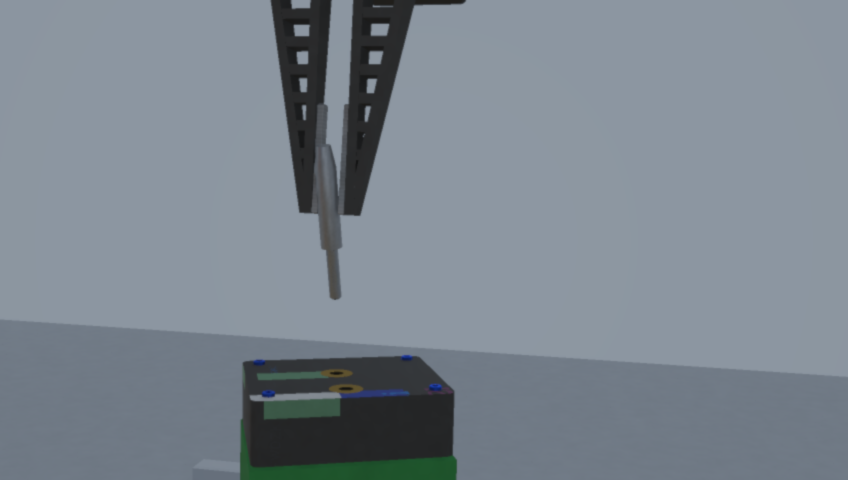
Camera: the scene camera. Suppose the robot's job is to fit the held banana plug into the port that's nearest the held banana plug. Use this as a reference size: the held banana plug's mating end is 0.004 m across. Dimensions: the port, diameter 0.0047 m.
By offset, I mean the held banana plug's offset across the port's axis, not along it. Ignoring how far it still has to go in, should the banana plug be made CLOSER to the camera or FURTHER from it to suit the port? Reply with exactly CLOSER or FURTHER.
CLOSER
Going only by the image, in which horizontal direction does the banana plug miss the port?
Leftward
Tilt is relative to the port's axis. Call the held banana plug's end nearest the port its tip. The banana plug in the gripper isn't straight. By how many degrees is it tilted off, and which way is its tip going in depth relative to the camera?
11.8°, tip away from the camera
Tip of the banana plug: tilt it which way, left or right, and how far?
5.0° to the left
